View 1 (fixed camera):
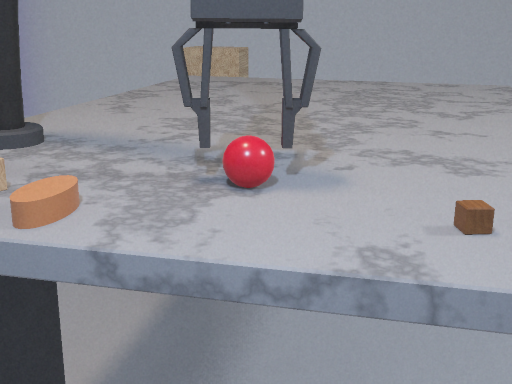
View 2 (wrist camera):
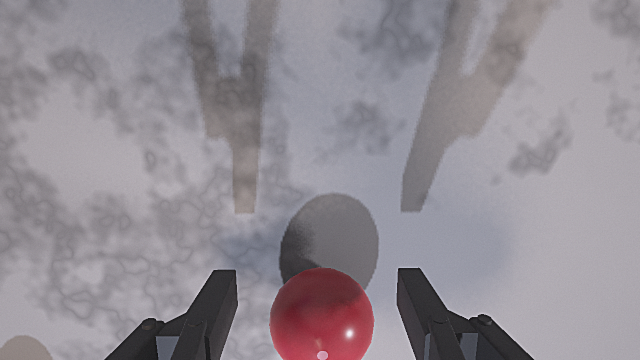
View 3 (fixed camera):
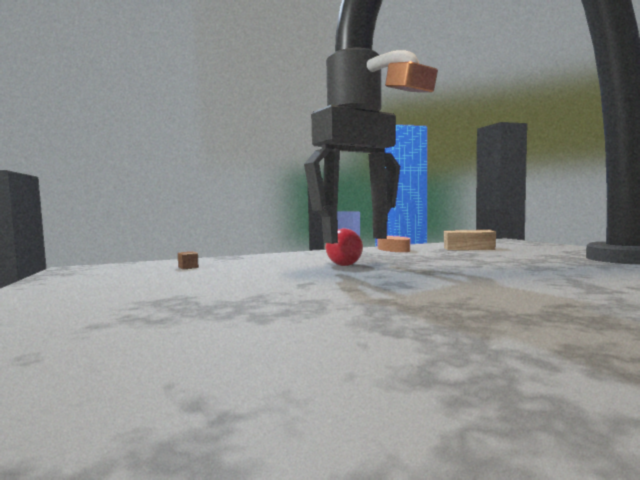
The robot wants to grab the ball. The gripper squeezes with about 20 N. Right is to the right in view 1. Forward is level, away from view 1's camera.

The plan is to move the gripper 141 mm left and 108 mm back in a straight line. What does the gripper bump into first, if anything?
The ball
